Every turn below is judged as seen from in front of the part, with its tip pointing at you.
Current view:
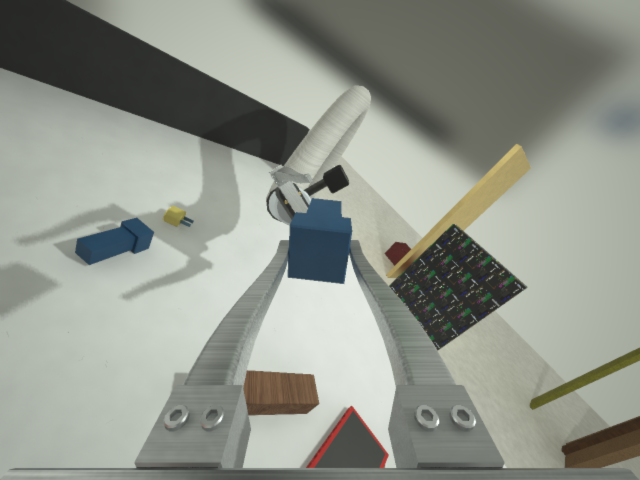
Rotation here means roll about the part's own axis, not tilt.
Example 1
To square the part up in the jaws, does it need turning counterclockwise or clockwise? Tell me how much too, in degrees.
Clockwise, 5°
